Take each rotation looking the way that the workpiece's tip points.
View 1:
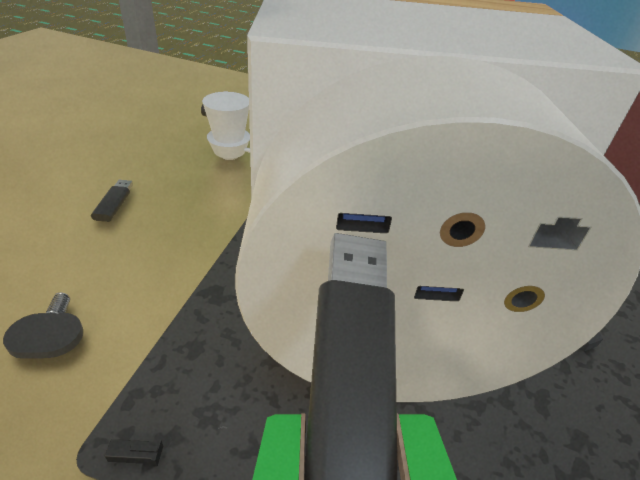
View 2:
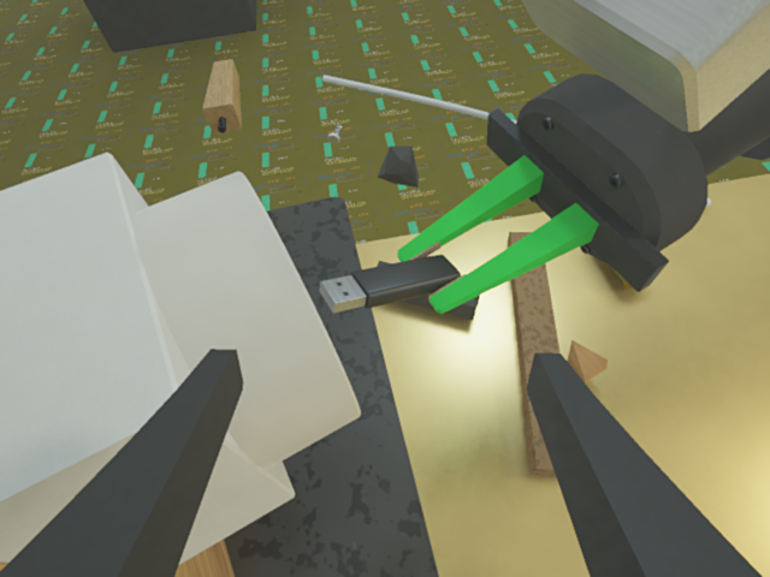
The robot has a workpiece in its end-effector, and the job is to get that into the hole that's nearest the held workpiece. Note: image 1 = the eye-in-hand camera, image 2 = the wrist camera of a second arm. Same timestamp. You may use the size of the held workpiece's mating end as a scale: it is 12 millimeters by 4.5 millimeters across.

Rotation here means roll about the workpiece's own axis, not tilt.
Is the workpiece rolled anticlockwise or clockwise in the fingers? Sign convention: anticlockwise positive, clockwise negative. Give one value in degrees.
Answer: -11
